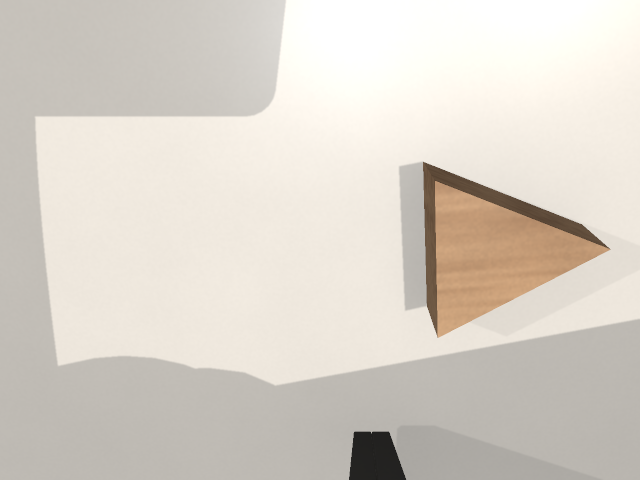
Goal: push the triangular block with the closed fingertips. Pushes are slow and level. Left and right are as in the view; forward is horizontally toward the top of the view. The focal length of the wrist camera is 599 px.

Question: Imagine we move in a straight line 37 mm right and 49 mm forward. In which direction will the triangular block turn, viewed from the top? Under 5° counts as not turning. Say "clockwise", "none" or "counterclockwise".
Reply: counterclockwise
